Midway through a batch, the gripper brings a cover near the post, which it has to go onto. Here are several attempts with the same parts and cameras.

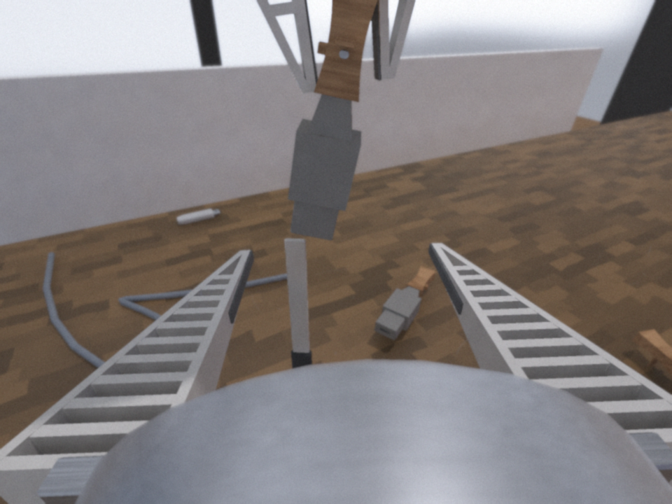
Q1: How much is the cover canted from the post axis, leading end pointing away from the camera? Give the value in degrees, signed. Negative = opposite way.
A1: 2
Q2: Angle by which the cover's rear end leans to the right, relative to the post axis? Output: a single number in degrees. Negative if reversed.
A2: 10
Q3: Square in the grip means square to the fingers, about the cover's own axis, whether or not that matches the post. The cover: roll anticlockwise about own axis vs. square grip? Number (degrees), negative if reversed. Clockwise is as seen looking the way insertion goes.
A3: -15
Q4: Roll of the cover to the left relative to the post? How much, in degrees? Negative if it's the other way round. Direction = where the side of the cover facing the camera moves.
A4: 1

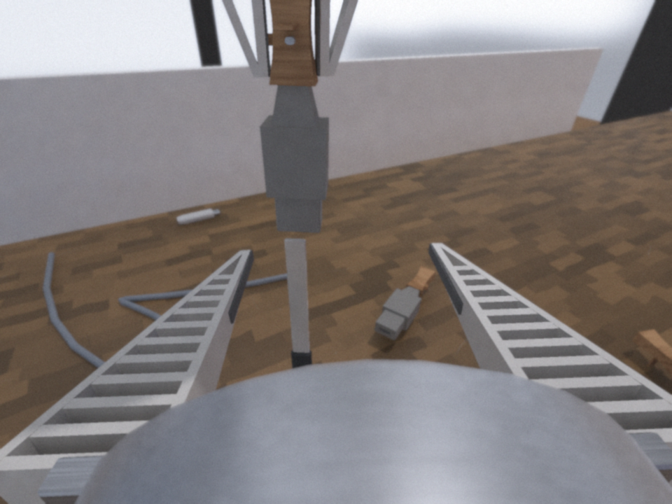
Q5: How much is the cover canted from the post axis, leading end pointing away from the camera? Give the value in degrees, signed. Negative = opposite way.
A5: 0
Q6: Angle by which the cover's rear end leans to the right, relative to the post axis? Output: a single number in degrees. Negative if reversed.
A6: 0
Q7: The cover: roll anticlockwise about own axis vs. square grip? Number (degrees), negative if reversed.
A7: -15
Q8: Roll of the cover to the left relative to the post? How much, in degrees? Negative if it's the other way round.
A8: 1

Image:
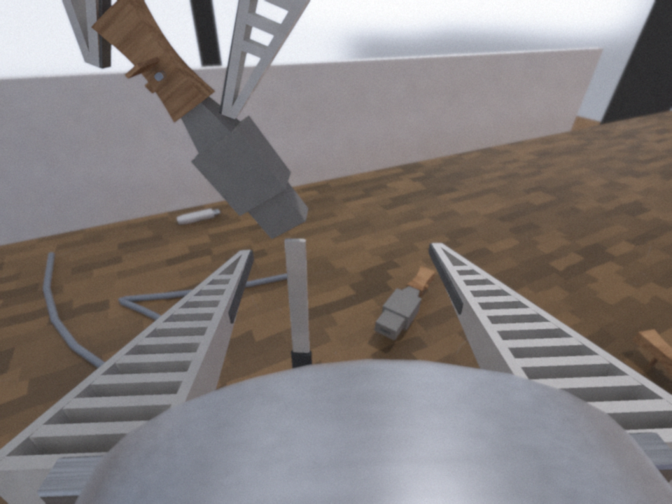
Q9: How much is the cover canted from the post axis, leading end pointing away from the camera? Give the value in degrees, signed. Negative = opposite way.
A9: -5
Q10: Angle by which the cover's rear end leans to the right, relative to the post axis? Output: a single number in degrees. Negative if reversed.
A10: -33
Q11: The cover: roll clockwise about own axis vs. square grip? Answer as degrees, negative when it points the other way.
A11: -2
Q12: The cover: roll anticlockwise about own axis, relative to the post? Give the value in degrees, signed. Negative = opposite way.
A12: 0

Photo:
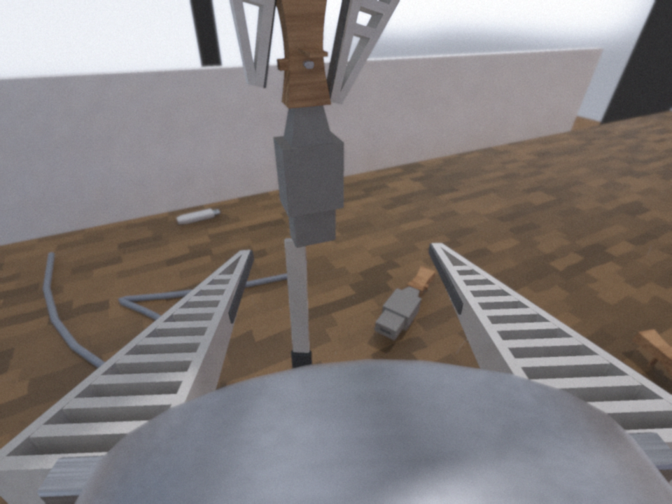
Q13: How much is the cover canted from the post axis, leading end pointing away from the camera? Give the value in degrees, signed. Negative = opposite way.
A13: 0
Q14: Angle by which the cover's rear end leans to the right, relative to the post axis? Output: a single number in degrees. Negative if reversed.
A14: -1
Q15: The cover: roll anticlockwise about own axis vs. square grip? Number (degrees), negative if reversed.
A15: 0
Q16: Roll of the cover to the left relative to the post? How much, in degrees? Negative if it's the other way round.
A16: -22

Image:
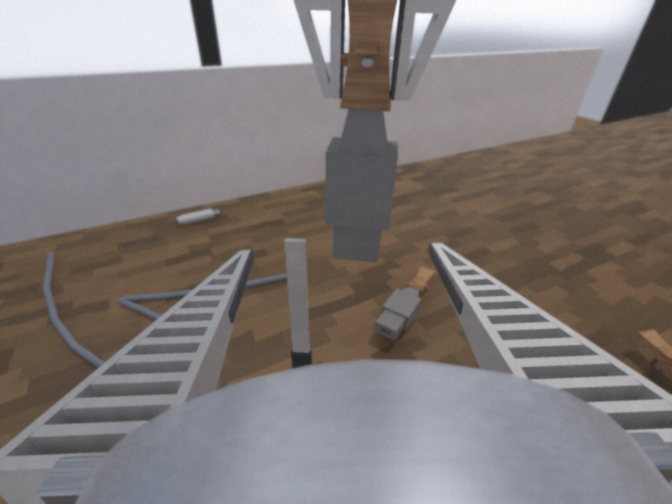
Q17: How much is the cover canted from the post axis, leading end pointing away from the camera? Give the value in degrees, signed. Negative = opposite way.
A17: 0
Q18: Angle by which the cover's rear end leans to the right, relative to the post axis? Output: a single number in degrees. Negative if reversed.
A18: 0
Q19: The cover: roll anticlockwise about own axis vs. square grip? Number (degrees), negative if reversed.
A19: -6
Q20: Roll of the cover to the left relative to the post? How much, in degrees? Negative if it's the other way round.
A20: 6

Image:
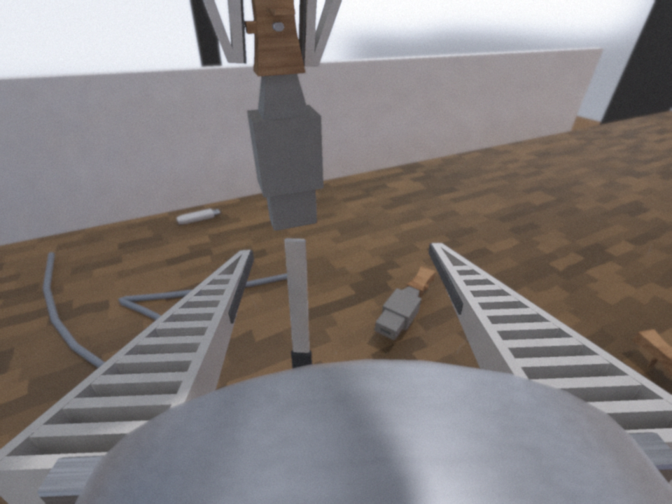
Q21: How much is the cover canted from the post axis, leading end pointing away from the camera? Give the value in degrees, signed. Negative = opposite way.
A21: 1
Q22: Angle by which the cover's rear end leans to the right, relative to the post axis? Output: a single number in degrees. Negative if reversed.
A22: -2
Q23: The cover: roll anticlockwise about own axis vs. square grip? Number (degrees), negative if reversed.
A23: 0
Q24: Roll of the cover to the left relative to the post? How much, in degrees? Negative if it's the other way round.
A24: -21

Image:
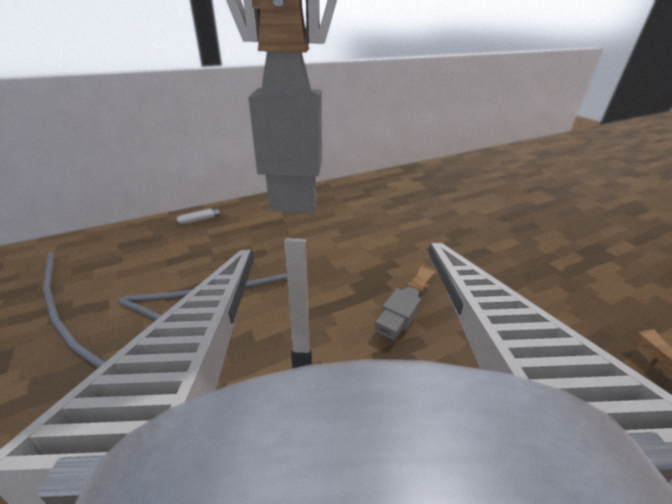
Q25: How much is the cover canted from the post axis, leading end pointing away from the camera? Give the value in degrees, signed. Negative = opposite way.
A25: 0
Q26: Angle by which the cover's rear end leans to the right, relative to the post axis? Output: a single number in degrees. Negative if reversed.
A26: 0
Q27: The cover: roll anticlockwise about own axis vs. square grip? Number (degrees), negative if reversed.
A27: 0
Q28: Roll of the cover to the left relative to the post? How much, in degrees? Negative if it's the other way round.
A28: 0

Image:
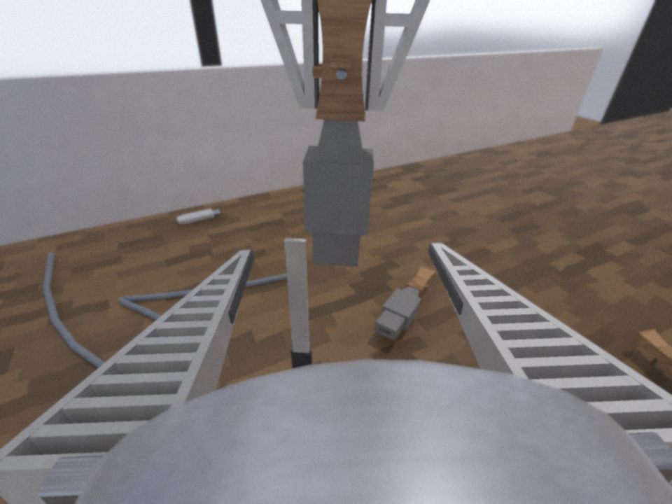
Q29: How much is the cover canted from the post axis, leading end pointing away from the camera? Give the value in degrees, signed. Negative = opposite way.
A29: 0
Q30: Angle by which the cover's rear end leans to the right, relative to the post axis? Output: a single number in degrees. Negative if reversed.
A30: 0
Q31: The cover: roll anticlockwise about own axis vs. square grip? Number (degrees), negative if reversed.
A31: 0
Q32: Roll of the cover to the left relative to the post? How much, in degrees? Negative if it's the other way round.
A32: 1
